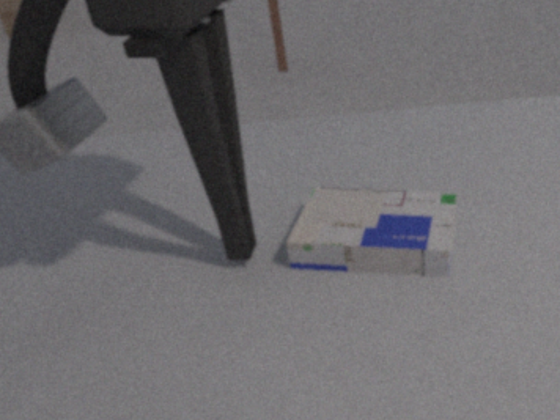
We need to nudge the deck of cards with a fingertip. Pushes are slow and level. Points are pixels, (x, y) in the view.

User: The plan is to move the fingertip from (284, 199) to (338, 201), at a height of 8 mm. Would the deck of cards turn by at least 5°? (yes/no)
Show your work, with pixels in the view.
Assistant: In the view, it goes mostly right.
The center of mass is at (377, 229).
The push's line passes above the center of mass.
Pushing right, above the center of mass, turns it clockwise.
Answer: yes
